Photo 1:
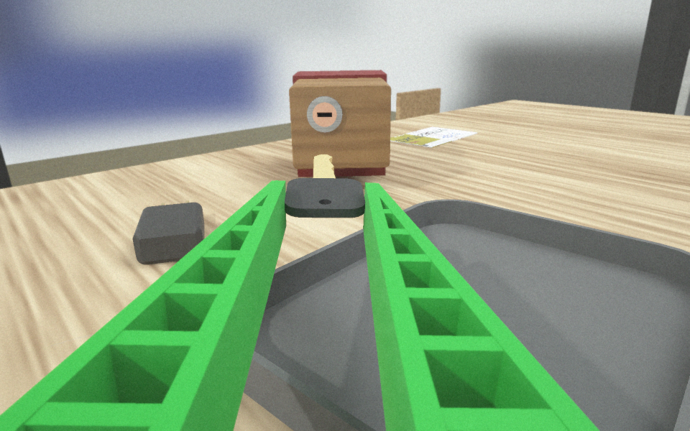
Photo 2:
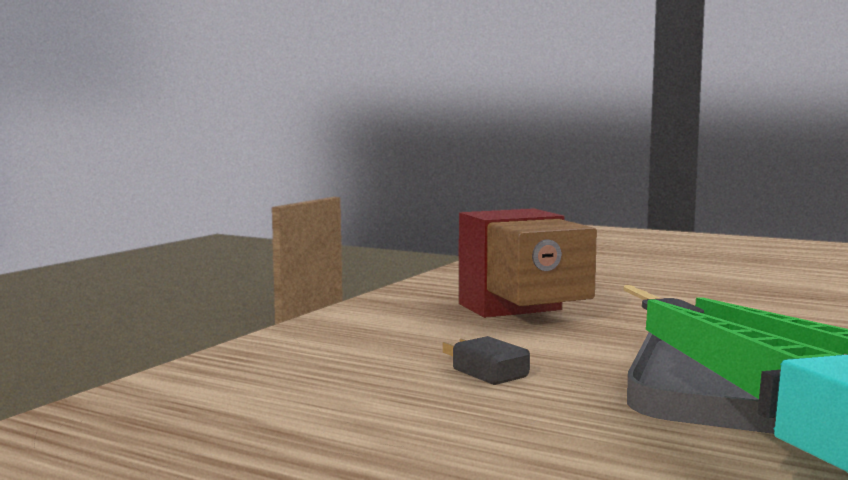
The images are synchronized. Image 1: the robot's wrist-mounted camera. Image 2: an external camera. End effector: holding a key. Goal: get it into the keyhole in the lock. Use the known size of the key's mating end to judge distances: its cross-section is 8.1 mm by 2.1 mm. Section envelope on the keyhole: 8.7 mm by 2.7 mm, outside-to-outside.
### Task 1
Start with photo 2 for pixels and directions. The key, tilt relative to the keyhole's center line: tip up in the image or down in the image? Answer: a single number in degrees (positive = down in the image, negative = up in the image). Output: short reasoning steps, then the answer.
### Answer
Tip at [626, 286]
20 mm back along its center line: [648, 297]
If it were straight, that would be at [647, 294]
The difference has a component of 2.7 px down in the image
At about 1.83 px/mm, that's 2.7 / 1.83 = 1.5 mm
Its tail end leans asin(1.5 / 20) = 4° that way, so its tip points up in the image
Final answer: -4
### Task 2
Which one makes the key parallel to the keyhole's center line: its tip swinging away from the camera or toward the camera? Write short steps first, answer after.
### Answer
If it were straight, the key would be seen about 36° from end-on
It's seen about 40° from end-on
Its tail end leans 40 - 36 = 4° away from the camera, so its tip points toward the camera
Final answer: away
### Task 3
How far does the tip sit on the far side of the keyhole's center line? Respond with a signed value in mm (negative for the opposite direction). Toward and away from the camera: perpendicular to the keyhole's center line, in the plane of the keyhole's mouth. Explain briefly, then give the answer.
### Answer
Tip at [626, 286], keyhole at [547, 255]
Gap along the axis ≈ 88.0 mm
Pushed straight in, it lands at [550, 260]
Its miss has a component of 4.4 px away from the camera
Scale that way ≈ 1.31 px/mm
Offset = 4.4 / 1.31 = 3.4 mm
Final answer: 3.4
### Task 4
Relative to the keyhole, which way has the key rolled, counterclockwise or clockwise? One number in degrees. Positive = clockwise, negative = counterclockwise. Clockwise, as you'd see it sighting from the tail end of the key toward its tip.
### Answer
3
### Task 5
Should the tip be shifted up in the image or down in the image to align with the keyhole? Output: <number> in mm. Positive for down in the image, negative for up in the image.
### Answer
-2.7
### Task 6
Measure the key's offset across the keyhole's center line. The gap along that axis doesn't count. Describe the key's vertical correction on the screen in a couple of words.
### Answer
Move it up
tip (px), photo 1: [324, 156]
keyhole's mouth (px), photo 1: [324, 114]
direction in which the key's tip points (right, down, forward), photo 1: [-0.05, -0.44, 0.90]
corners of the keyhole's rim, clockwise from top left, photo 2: [541, 253], [553, 253], [553, 257], [541, 257]
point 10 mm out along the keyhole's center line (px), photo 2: [555, 258]
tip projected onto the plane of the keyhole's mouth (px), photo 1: [328, 121]
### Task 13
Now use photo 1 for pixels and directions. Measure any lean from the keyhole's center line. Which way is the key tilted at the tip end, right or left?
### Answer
Left
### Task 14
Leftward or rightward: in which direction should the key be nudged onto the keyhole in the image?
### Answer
Leftward
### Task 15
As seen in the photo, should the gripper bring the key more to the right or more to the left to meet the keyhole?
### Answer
It should bring it more to the left.
